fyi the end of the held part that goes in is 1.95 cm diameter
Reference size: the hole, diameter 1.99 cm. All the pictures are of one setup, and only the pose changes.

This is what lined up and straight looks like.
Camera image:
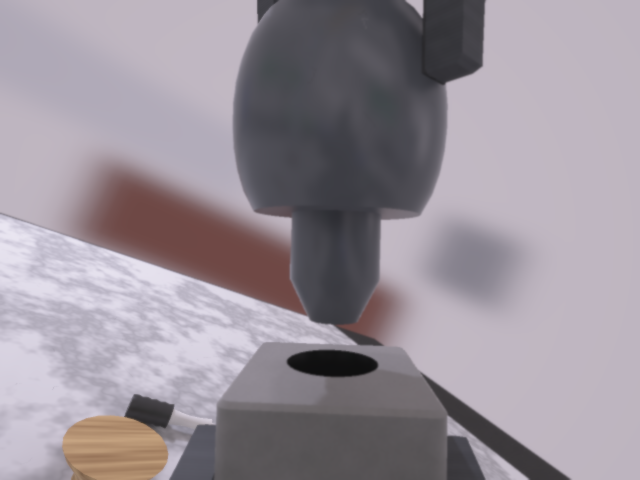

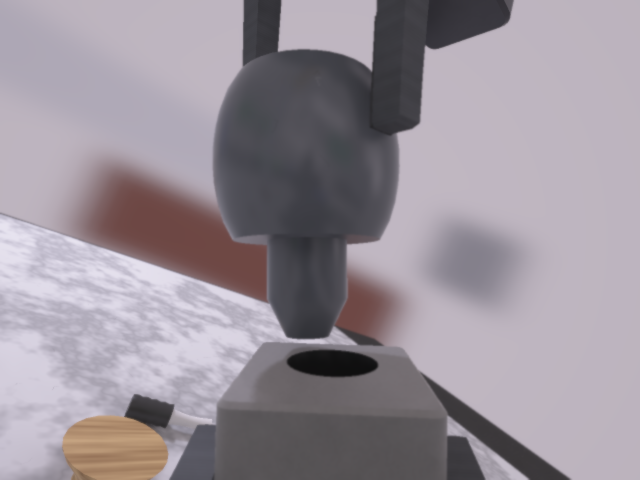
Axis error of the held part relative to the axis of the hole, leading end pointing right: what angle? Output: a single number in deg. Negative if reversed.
2

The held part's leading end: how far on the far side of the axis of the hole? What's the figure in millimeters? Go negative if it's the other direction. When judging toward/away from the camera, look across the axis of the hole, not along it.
9

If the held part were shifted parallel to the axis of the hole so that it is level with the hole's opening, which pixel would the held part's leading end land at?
[307, 349]

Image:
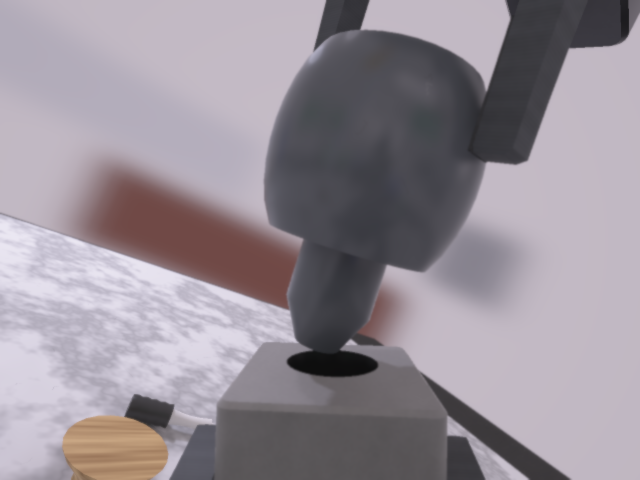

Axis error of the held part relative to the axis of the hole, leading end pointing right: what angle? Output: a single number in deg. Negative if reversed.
-15

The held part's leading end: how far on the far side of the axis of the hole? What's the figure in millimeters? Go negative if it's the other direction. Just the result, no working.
4

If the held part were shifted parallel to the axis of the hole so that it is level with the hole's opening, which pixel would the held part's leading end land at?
[316, 356]

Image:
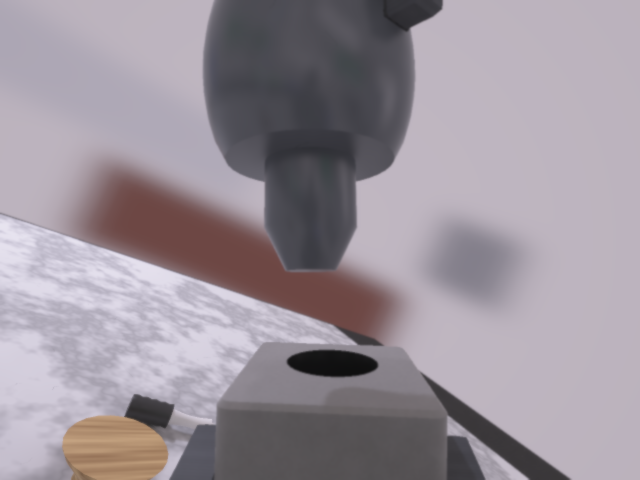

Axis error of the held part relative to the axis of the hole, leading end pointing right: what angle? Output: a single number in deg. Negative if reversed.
2

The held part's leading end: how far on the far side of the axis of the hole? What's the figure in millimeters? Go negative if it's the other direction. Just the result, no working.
-4

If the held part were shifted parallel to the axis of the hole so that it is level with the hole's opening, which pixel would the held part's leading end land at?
[308, 367]

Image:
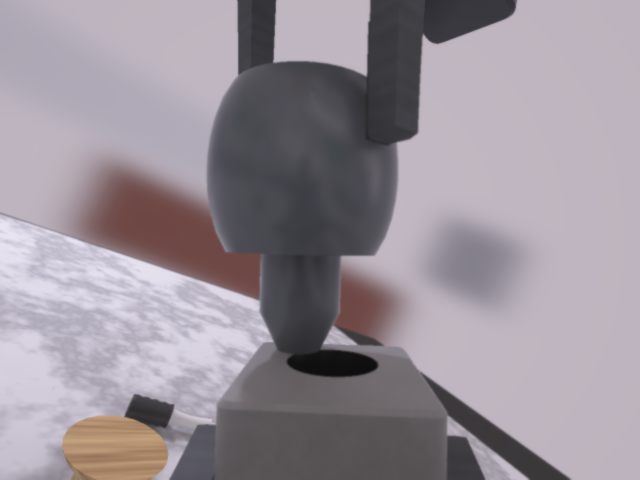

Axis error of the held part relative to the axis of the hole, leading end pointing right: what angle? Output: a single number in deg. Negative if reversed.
0

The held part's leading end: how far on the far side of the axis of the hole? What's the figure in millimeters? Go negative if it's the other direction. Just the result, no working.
10

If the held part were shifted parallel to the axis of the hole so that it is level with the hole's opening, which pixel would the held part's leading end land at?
[298, 348]

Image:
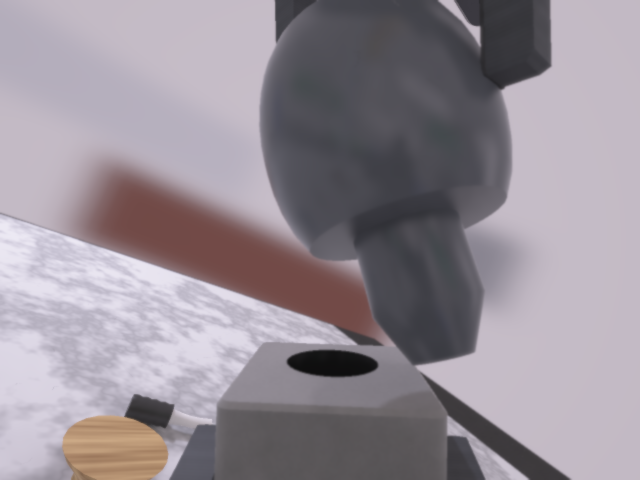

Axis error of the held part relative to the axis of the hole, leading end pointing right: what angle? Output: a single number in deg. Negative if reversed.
16

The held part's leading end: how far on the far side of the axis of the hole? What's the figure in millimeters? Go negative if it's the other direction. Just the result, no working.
-16

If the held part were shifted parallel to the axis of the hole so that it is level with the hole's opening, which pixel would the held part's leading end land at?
[442, 399]

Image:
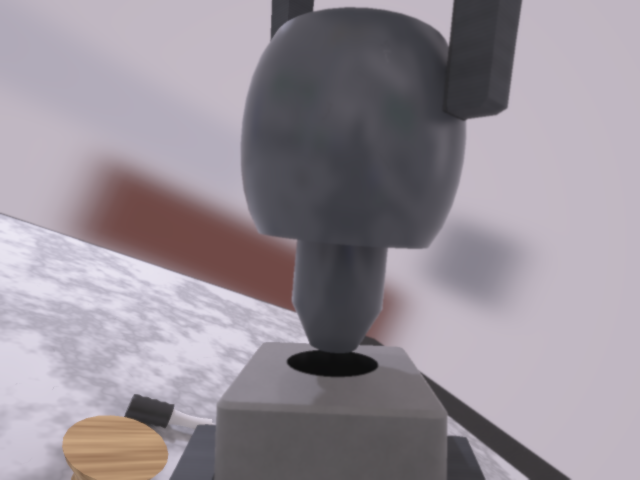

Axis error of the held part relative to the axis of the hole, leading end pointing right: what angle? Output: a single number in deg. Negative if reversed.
-3

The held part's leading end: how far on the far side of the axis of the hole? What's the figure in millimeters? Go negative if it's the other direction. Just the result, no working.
0

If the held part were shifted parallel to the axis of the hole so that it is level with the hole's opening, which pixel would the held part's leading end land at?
[332, 361]
